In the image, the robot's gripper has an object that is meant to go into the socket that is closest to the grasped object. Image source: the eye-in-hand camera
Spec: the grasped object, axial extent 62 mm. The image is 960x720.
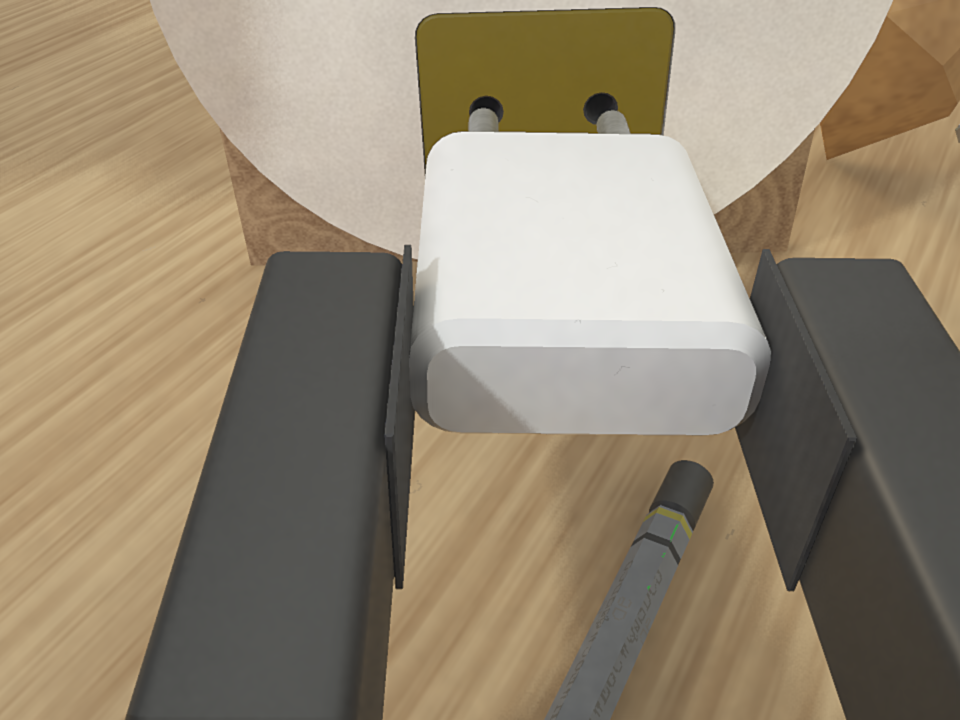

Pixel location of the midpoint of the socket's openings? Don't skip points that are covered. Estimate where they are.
(543, 110)
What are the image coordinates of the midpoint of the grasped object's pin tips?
(547, 122)
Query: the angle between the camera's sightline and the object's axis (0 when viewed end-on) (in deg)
24°
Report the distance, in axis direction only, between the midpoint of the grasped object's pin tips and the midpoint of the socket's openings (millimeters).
15.9 mm
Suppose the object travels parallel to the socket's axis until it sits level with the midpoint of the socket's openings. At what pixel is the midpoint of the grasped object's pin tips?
(540, 78)
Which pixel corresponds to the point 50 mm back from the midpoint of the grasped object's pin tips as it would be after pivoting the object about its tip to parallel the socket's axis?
(577, 329)
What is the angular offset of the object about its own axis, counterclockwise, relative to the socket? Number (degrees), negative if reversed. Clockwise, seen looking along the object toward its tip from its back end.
-3
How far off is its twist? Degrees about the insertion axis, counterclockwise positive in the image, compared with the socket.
-3
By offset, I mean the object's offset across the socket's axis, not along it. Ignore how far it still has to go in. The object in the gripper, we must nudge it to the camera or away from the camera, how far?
Away from the camera, 5.5 mm.
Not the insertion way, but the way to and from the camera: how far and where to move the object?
5.5 mm farther from the camera
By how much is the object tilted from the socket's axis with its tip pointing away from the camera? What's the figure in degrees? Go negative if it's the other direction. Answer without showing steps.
+2
